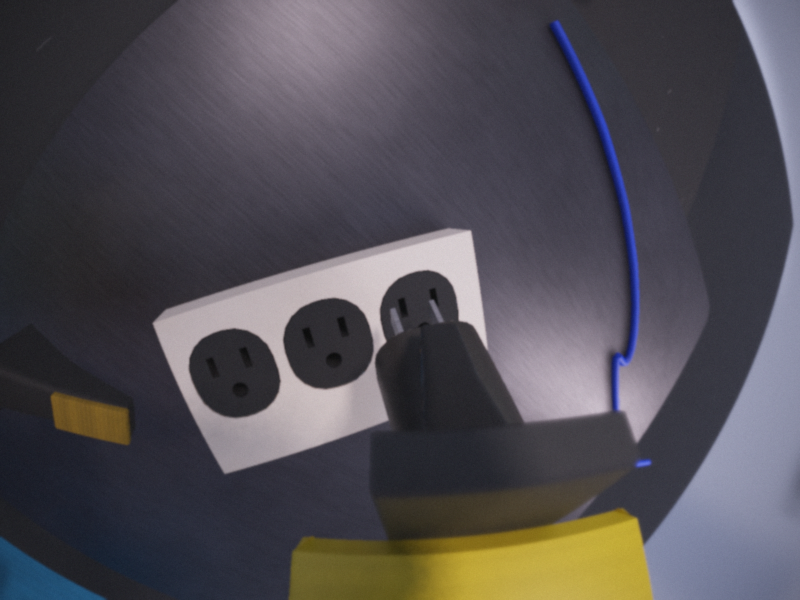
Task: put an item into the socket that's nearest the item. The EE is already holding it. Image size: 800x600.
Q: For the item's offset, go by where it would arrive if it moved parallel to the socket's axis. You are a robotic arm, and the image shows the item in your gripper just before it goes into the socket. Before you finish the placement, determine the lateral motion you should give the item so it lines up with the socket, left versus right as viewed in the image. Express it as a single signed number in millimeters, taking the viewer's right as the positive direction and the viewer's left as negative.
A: +9 mm
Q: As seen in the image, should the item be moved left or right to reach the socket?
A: Right
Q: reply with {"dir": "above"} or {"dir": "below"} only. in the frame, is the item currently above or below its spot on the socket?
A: {"dir": "above"}
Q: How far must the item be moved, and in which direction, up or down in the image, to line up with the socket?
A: 2 mm down
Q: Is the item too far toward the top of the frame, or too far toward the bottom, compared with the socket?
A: Too far toward the top
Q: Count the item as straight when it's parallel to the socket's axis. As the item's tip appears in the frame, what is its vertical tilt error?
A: Tip tilted up
